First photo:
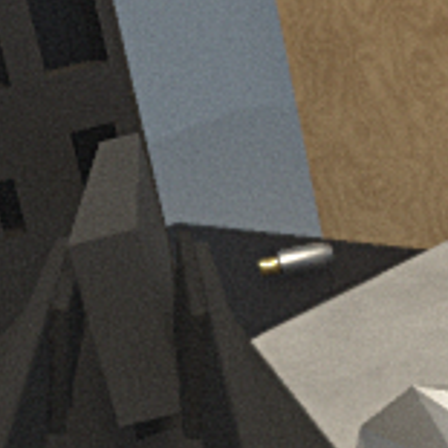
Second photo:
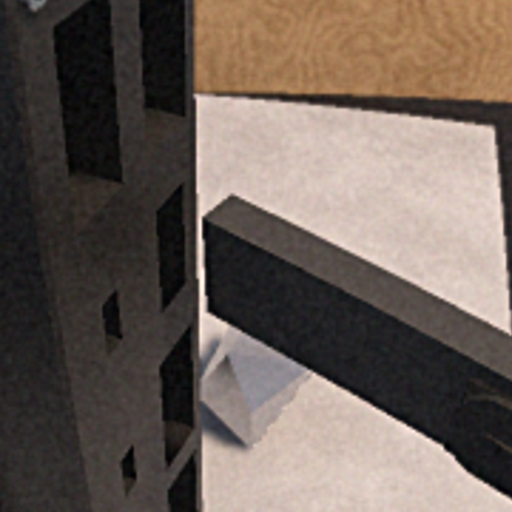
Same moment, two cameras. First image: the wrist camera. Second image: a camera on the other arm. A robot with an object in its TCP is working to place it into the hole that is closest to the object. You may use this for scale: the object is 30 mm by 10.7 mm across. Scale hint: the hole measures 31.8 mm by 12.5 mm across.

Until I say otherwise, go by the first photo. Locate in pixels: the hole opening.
(105, 182)
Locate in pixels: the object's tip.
(134, 191)
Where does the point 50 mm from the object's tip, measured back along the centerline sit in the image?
(131, 244)
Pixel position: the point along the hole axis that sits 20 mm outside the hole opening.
(118, 196)
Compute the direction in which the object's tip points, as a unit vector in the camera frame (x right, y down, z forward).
[-0.01, -0.17, 0.99]
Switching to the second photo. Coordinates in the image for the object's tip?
(218, 254)
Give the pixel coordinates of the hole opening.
(171, 249)
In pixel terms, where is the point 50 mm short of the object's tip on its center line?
(399, 350)
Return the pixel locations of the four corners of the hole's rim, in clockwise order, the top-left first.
(182, 181), (185, 283), (161, 314), (155, 212)
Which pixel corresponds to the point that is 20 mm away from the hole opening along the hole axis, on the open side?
(249, 275)
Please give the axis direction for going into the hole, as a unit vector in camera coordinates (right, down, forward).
[-0.90, -0.35, 0.27]
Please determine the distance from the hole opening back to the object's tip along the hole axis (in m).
0.0093 m
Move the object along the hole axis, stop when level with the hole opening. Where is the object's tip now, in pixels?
(183, 243)
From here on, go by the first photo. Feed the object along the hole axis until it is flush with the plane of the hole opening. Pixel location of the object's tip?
(127, 185)
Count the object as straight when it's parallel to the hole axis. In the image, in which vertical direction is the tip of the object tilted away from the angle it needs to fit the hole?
Up
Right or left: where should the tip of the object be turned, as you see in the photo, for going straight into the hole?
left
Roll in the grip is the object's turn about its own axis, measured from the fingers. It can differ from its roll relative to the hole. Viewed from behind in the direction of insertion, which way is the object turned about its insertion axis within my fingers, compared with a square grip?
Anticlockwise
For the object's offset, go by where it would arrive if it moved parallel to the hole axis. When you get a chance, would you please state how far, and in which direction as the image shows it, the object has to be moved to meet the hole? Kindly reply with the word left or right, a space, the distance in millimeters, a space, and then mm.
left 6.1 mm
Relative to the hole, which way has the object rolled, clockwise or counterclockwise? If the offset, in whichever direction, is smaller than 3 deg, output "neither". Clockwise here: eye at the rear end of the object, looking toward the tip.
neither
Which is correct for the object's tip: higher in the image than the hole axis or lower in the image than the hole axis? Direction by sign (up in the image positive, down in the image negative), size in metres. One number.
-0.0010
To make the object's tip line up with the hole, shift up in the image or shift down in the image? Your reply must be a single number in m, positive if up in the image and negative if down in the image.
0.0010
